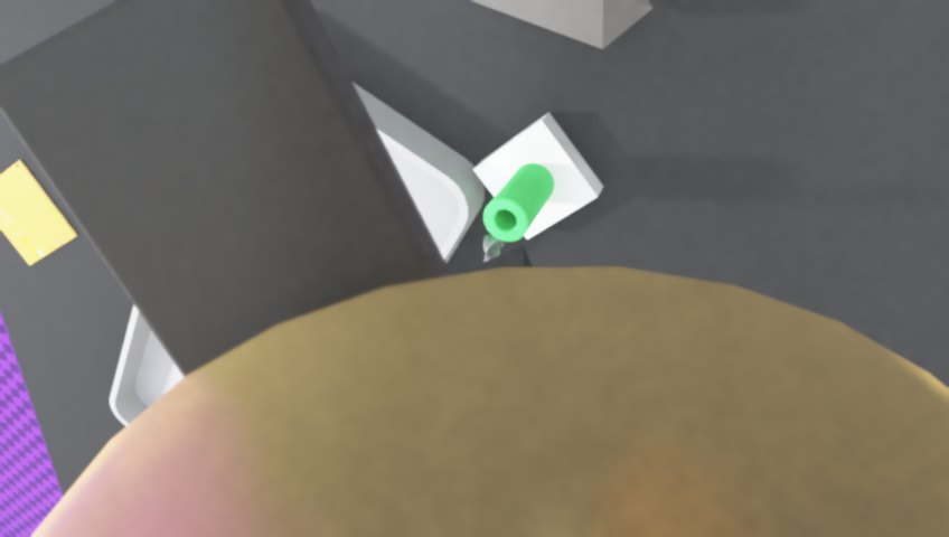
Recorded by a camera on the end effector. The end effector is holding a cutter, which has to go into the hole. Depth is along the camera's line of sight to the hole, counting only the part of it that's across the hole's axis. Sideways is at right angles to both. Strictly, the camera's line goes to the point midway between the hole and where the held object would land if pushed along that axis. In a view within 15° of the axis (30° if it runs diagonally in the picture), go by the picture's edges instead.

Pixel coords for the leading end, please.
(493, 241)
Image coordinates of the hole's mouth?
(505, 221)
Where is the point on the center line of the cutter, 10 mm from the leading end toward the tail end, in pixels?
(494, 254)
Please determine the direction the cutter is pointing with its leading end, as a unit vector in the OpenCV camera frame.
[0.00, -0.34, 0.94]
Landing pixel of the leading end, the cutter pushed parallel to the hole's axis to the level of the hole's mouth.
(499, 233)
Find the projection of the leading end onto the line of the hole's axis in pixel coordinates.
(499, 228)
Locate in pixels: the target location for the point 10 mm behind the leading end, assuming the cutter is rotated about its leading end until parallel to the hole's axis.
(479, 260)
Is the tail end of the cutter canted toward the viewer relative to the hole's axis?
yes
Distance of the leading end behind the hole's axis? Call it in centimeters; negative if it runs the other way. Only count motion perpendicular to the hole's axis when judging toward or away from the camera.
0.40
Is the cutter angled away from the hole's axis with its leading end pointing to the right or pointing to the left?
left
